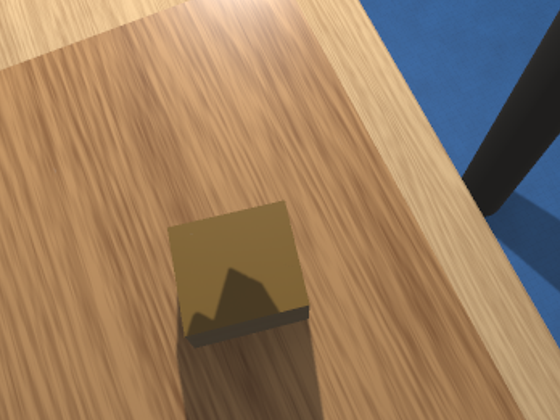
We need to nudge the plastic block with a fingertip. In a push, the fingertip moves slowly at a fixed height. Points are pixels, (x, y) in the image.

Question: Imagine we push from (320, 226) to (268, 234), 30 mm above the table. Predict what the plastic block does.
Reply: It slides, and turns counterclockwise by about 20° (seen from above).
